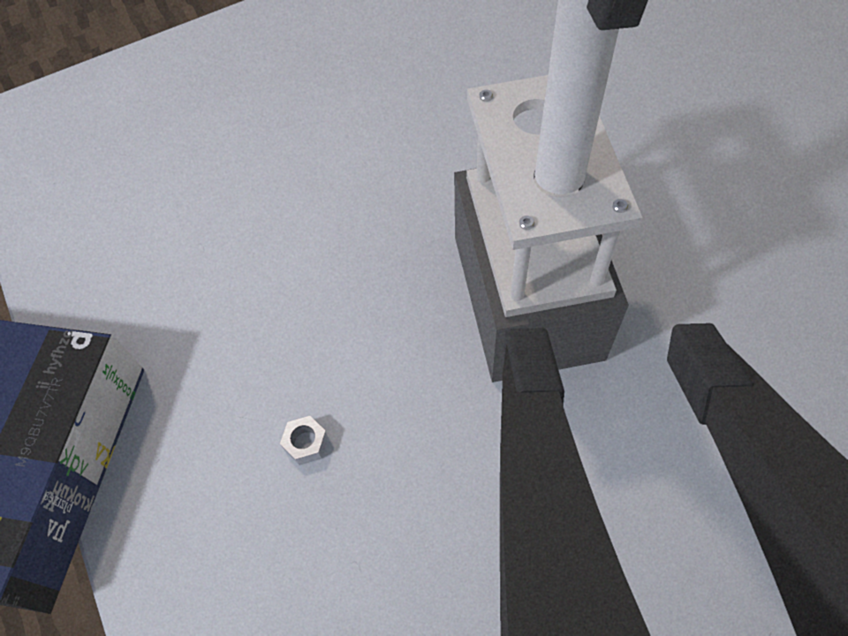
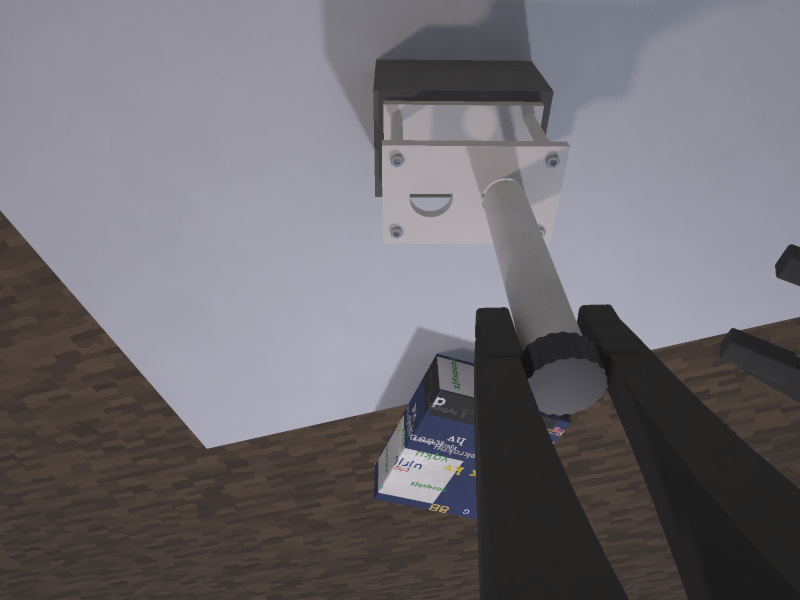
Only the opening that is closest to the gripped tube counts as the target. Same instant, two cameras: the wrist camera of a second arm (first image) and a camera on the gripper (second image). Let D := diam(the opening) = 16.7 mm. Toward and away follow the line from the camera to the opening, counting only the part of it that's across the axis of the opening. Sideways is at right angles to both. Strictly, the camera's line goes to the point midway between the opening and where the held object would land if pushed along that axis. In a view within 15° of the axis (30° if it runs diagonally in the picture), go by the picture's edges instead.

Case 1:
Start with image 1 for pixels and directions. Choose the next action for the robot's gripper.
It's lined up and straight, so push it straight in.
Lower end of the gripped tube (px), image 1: (559, 176)
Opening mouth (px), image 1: (559, 177)
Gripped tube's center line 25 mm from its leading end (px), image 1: (569, 120)
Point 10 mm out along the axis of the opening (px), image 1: (562, 156)
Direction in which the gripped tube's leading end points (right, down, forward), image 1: [0.05, 0.49, 0.87]
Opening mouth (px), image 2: (503, 198)
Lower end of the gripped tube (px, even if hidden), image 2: (503, 198)
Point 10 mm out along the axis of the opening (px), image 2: (507, 211)
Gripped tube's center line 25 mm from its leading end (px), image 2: (514, 232)
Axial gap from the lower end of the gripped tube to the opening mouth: 0 mm
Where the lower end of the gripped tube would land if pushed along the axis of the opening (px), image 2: (503, 198)
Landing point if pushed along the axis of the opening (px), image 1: (559, 177)

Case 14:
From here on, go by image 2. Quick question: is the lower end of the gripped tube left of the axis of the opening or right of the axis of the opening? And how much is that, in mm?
0 mm
